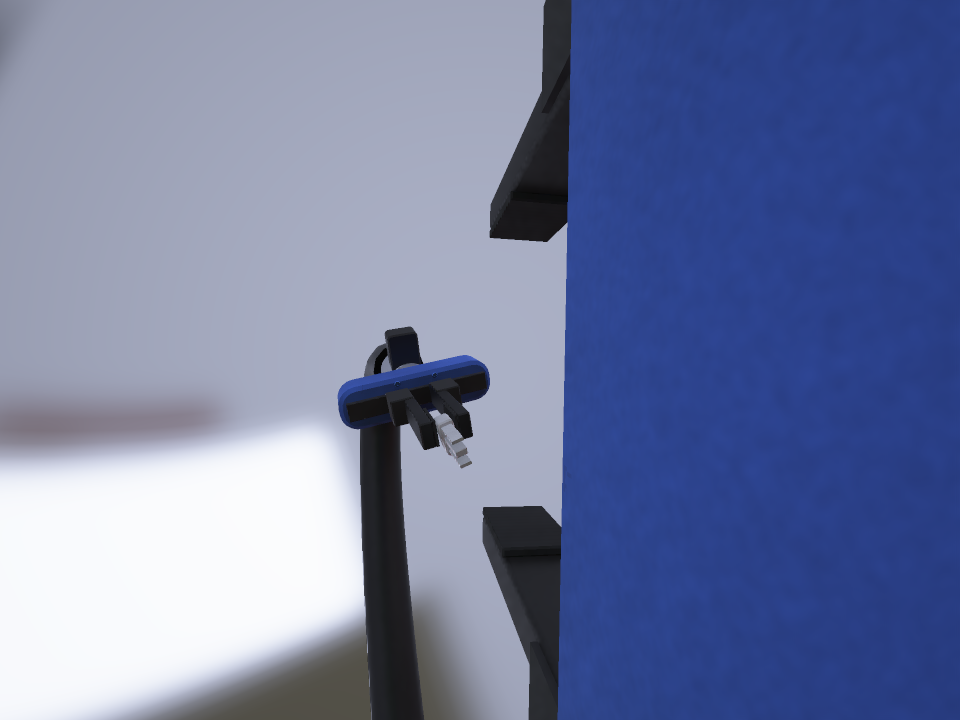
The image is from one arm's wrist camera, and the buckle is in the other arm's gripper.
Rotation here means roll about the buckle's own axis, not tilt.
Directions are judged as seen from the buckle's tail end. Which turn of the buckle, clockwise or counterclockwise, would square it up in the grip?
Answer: Counterclockwise

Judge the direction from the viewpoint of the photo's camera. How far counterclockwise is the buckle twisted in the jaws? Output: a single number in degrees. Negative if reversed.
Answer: 9
